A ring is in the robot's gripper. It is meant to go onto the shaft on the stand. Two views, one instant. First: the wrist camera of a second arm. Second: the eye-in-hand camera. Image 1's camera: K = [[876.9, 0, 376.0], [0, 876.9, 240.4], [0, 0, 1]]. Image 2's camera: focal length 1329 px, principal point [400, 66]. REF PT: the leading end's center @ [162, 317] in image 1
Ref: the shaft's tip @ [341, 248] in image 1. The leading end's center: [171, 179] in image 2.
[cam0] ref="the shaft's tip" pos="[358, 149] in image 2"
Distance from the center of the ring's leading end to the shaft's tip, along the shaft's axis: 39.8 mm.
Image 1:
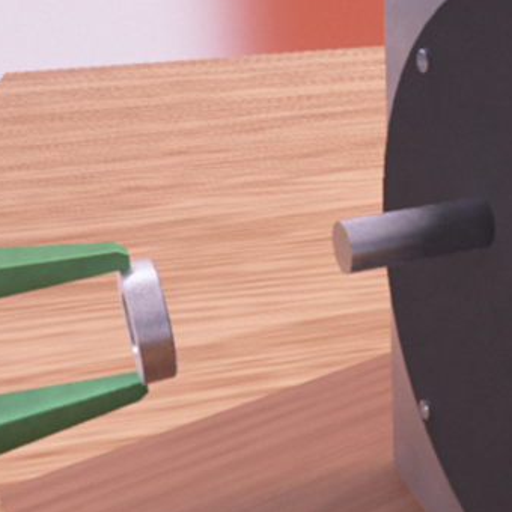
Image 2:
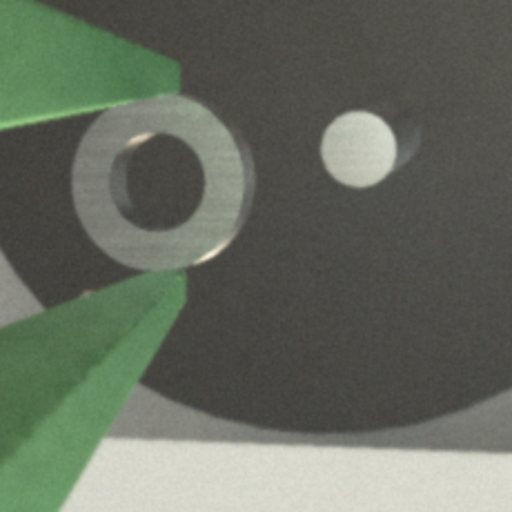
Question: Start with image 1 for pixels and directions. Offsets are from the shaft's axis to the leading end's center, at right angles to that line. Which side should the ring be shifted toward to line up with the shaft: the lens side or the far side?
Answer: the far side

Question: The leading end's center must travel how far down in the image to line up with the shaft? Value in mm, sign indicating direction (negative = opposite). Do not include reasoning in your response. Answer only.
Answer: -6.5

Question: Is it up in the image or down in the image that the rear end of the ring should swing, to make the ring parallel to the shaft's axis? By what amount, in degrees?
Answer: Up, 2.2°

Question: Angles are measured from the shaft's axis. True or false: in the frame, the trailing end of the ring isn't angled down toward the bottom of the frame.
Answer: False
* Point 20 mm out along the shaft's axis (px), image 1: [247, 265]
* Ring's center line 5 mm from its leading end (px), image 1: [133, 324]
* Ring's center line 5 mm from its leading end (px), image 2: [158, 181]
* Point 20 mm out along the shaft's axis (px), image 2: [334, 161]
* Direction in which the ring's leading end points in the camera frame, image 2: [0.14, 0.02, 0.99]
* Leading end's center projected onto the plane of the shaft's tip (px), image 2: [250, 152]
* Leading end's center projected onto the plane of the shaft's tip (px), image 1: [373, 275]
